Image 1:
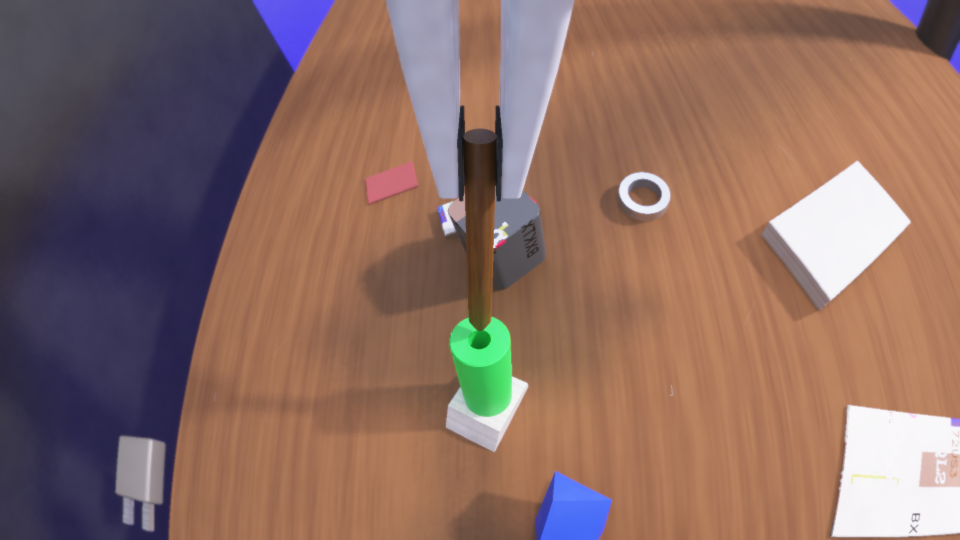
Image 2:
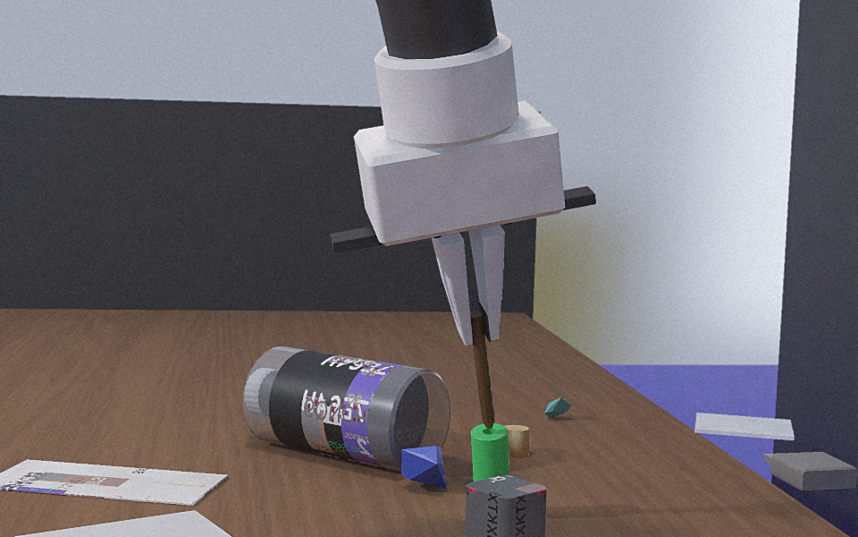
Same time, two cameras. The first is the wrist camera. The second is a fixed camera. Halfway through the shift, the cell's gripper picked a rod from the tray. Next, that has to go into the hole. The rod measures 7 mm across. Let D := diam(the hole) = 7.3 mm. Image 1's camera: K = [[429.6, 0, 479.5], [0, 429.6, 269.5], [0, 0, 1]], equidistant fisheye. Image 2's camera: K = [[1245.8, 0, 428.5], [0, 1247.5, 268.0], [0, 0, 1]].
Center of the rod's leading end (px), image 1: x=479, y=326
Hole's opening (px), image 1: x=479, y=339
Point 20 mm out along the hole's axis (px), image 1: x=473, y=301
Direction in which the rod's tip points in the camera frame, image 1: [0.00, 0.70, 0.72]
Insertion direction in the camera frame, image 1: [0.08, 0.66, 0.75]
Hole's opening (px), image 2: x=489, y=431
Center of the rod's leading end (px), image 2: x=489, y=427
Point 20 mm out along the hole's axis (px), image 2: x=487, y=396
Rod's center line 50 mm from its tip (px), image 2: x=478, y=342
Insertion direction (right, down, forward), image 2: [0.06, 0.94, 0.33]
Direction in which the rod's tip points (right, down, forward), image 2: [0.13, 0.91, 0.39]
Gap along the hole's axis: 3.5 mm
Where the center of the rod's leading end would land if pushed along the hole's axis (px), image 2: x=489, y=433
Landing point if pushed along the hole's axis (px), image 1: x=480, y=333
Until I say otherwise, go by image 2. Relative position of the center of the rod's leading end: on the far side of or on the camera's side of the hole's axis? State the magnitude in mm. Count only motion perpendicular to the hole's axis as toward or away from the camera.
Camera's side, 2.5 mm
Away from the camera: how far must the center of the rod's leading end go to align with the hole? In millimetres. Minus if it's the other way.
2.5
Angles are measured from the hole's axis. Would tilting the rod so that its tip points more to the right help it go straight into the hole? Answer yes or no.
no
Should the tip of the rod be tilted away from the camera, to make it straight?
No
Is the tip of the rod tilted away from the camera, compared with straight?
Yes
